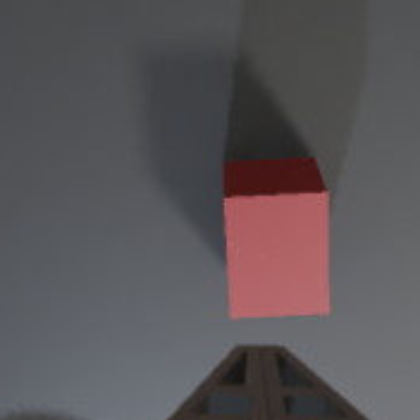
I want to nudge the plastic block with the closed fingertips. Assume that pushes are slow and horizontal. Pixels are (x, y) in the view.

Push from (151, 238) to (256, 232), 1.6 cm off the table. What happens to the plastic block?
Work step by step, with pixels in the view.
In the view, it goes mostly right.
The center of mass is at (274, 235). Projected to the push's height, it's at (273, 231).
The push's line passes through the center of mass.
Pushing right, through the center of mass, slides it with almost no turn.
Answer: It slides along with almost no turn.
